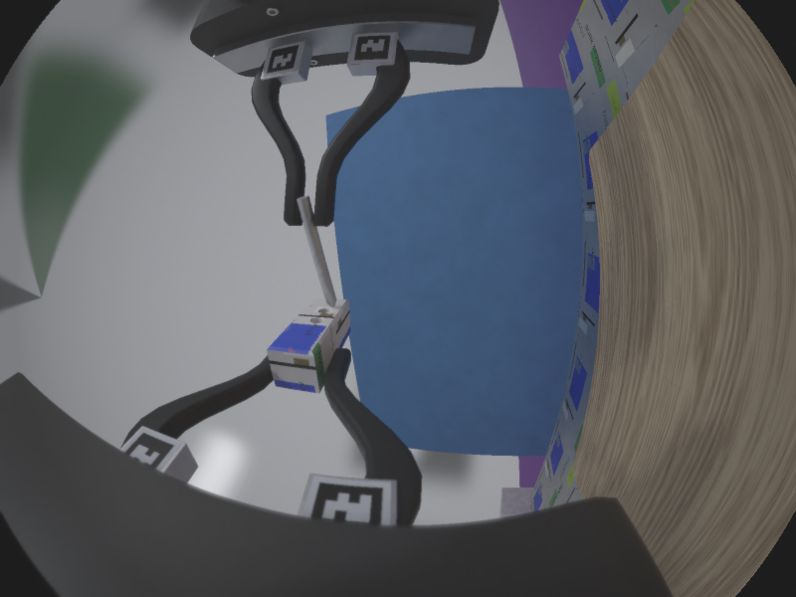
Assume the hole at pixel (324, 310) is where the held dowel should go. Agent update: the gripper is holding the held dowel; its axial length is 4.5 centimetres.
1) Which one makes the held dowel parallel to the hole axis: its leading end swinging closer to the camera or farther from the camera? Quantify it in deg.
closer, 8.3 deg
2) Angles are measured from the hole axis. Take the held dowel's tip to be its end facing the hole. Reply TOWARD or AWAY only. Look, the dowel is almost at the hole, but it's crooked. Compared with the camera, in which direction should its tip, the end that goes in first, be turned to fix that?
TOWARD
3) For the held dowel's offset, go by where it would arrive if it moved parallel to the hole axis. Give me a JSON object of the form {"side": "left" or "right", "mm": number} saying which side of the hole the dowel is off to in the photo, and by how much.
{"side": "right", "mm": 3.7}
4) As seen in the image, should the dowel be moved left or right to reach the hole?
Left
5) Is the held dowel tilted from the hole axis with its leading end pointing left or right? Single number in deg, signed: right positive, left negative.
+11.6
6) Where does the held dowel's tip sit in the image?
(333, 306)
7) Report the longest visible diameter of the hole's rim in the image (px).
12 px
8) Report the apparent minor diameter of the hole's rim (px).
5 px
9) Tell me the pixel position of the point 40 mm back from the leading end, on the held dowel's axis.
(306, 211)
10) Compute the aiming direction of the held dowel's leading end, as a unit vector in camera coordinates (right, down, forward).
[0.14, 0.84, 0.53]
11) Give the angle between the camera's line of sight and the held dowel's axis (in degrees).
59.5 deg
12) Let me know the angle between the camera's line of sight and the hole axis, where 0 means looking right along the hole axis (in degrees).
66.6 deg
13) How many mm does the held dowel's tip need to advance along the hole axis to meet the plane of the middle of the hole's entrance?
0.9 mm
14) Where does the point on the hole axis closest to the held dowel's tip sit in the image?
(324, 308)
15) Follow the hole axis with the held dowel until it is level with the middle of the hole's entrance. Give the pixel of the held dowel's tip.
(333, 308)
